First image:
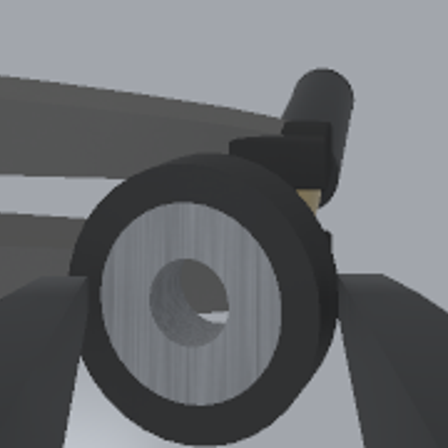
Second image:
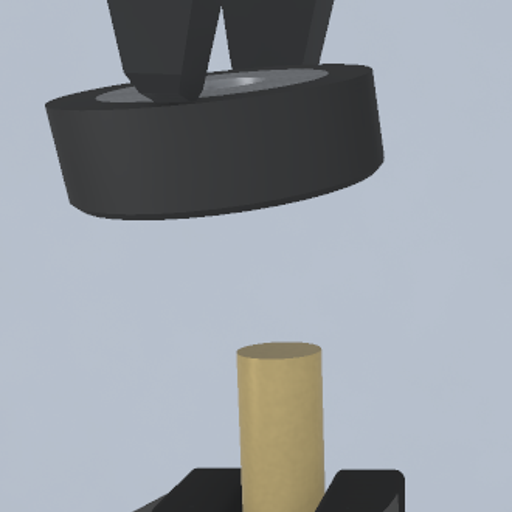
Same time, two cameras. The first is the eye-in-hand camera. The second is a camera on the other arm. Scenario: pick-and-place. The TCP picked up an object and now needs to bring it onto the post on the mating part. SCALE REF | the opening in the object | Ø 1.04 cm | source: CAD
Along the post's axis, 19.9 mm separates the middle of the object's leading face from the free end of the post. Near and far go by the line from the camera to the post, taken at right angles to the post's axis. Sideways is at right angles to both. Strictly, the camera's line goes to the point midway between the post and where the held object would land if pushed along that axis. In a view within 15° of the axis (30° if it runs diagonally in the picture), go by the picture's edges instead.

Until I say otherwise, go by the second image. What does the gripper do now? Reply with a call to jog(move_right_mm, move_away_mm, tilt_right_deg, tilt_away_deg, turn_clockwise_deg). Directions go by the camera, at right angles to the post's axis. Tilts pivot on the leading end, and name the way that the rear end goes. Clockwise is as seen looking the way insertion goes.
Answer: jog(4.3, 4.0, 8, 9, 0)
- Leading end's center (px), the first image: (217,281)
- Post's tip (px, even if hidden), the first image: (272,256)
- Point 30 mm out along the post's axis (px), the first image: (245,339)
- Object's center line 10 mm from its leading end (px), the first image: (190,301)
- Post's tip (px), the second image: (279,350)
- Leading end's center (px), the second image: (234,181)
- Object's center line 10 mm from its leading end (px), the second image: (216,89)
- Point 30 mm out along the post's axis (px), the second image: (271,91)
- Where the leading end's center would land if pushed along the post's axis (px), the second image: (241,359)
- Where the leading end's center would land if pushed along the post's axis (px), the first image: (238,233)
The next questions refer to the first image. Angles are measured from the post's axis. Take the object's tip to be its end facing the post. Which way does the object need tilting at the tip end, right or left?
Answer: Left
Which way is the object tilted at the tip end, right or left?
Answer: Right
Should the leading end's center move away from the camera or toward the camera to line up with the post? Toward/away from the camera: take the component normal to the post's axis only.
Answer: Away
